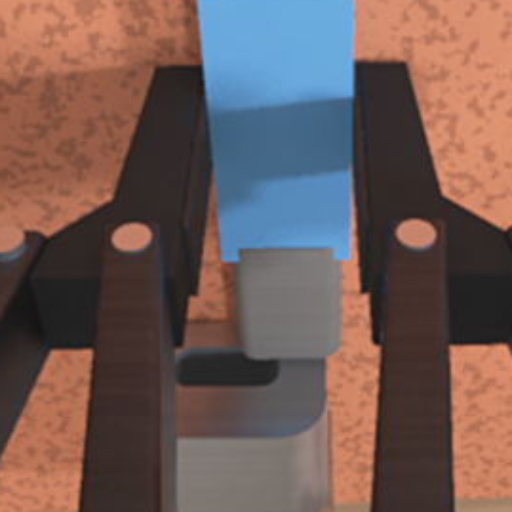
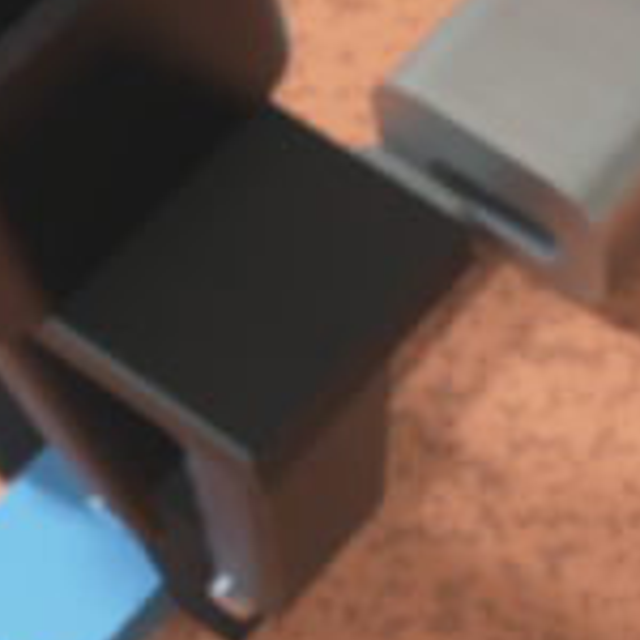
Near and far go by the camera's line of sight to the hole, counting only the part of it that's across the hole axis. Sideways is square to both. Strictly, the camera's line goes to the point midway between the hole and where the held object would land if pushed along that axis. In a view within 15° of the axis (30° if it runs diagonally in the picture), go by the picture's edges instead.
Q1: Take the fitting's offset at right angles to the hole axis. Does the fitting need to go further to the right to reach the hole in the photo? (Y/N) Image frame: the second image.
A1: Y
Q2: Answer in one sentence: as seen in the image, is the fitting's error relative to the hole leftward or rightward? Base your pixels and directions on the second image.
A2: Its error is leftward.
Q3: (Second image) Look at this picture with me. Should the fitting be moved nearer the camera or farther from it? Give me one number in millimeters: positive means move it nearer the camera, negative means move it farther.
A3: +9.7 mm
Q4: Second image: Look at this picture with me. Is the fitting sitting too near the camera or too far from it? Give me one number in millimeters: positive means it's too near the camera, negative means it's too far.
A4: -9.7 mm
